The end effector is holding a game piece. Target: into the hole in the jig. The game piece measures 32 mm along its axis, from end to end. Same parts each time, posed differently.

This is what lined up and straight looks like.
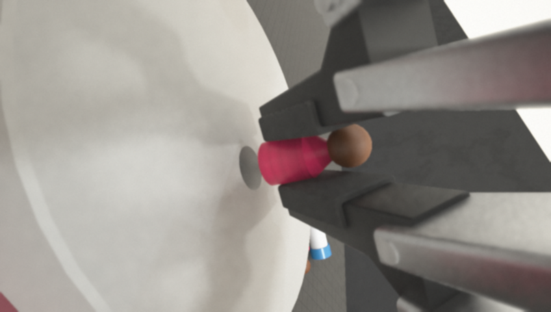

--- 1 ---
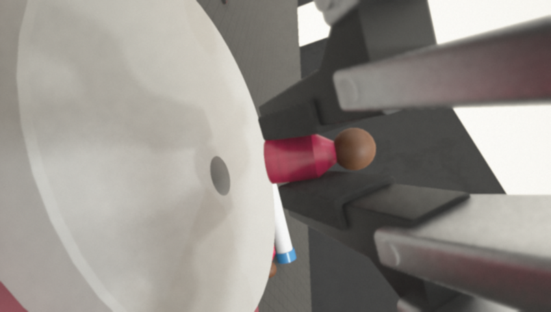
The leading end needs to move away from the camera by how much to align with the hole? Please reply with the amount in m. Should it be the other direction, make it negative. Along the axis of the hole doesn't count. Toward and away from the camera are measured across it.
0.0110
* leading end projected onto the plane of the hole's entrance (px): (205, 177)

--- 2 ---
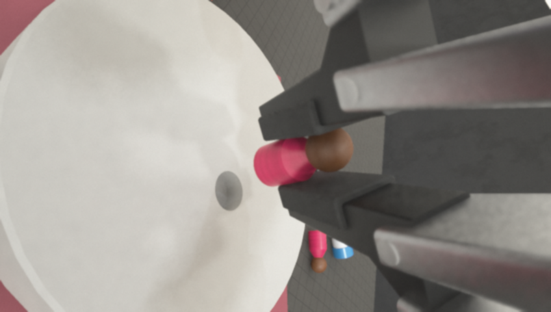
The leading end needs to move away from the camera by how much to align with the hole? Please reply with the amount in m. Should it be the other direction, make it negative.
0.0011
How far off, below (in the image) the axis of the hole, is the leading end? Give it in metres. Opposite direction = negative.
-0.0062
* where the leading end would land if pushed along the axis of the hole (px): (224, 174)

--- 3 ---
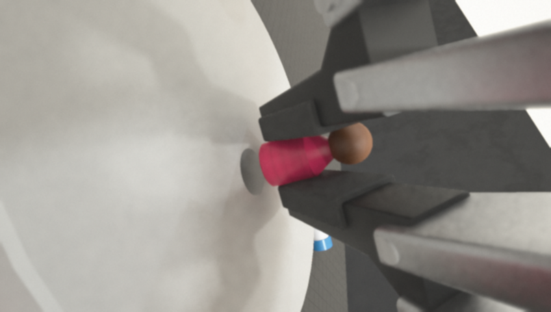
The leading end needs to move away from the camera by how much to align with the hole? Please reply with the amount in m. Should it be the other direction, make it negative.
-0.0048
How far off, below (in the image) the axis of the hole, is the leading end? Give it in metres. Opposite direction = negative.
-0.0010
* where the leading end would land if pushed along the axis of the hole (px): (259, 167)

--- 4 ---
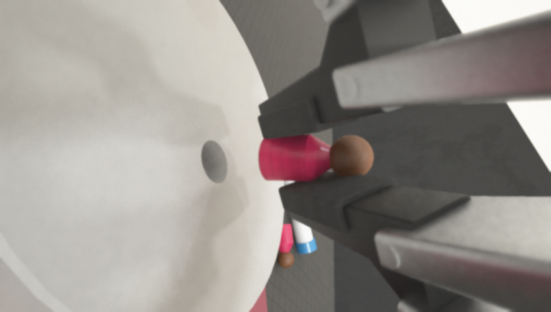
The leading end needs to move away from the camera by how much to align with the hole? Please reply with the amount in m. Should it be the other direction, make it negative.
-0.0014
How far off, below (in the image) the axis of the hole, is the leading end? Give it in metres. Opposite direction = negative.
0.0029
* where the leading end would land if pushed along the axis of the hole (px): (219, 169)

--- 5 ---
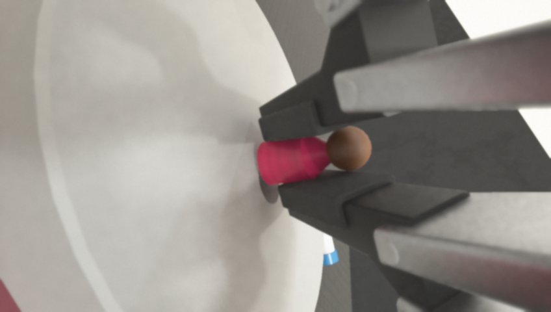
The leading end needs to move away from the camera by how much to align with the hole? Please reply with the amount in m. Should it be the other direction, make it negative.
0.0006
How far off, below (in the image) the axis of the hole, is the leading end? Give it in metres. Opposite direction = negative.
-0.0057
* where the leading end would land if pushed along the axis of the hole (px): (264, 163)

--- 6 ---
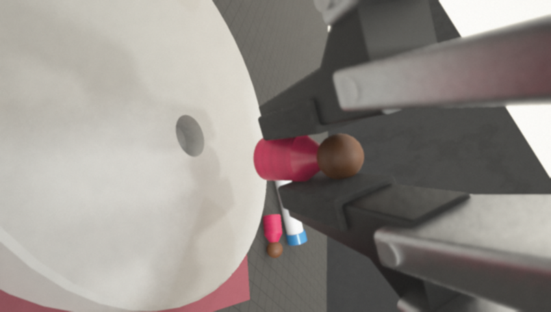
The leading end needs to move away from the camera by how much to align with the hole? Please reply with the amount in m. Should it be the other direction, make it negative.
-0.0032
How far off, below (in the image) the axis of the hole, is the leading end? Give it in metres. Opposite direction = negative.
0.0137
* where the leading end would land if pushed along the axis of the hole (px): (207, 172)

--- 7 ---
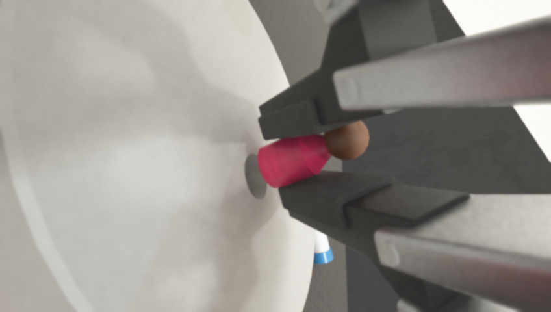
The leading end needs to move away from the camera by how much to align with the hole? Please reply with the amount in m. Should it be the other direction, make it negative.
-0.0022
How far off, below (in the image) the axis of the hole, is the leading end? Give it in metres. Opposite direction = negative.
-0.0018
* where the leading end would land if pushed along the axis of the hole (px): (258, 170)
